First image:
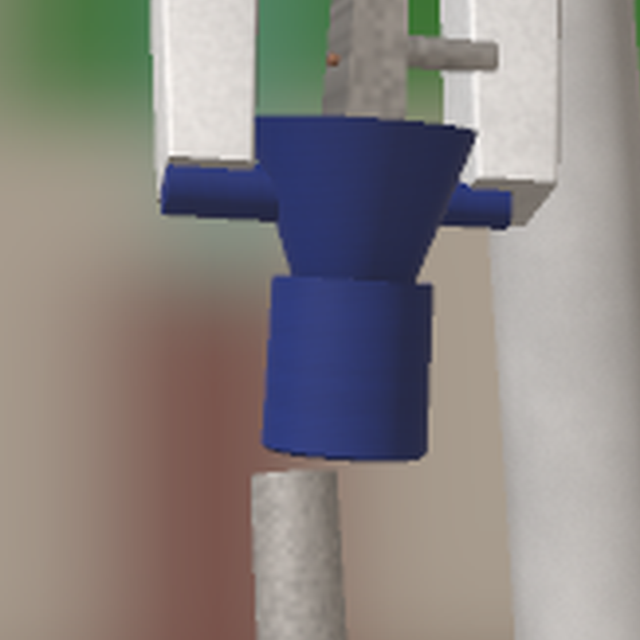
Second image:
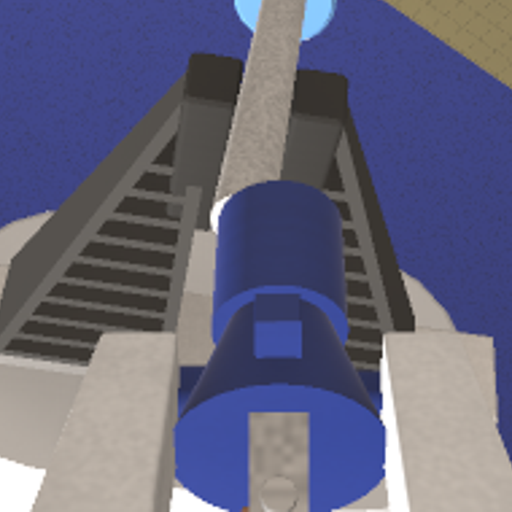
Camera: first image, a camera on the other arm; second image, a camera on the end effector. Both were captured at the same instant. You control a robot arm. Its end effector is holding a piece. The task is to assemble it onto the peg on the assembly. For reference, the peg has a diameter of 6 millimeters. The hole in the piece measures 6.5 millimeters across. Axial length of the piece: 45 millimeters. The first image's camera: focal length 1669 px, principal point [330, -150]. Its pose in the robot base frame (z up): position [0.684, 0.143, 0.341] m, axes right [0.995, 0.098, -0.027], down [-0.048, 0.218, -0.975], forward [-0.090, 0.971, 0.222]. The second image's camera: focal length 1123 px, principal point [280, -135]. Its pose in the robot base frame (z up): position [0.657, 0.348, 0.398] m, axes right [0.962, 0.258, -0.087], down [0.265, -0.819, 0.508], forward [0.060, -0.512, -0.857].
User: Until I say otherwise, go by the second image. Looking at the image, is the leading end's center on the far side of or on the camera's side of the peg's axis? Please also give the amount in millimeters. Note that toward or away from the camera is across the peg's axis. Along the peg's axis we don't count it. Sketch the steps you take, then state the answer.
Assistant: The second image: leading end at [279, 222], peg at [241, 221]
The first image: leading end at [343, 451], peg at [293, 473]
Let g be the gap along the axis, d the offset away from the second image's camera, and s the offset to the right in the second image
s ≈ 3.6 mm
In the second image it looks -0.6 mm out along the axis: 0.62 g + 0.79 d - 0.02 s = -0.6
In the first image it looks 1.2 mm out along the axis: 1.0 g + 0.05 d = 1.2
Solving: g = 1.3 mm, d = -1.7 mm
=> camera's side, 1.7 mm
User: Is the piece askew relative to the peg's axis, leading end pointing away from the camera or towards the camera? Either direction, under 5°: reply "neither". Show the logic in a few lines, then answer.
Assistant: Leading end at [279, 222]
20 mm back along its center line: [279, 421]
If it were straight, that would be at [256, 387]
The difference has a component of 33.5 px away from the camera
At about 9.91 px/mm, that's 33.5 / 9.91 = 3.4 mm
Its back end leans asin(3.4 / 20) = 10° that way, so its leading end points towards the camera
=> towards
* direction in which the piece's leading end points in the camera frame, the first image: [-0.06, 0.97, -0.24]
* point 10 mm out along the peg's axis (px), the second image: [227, 293]
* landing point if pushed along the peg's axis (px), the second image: [281, 213]
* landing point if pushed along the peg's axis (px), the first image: [345, 471]
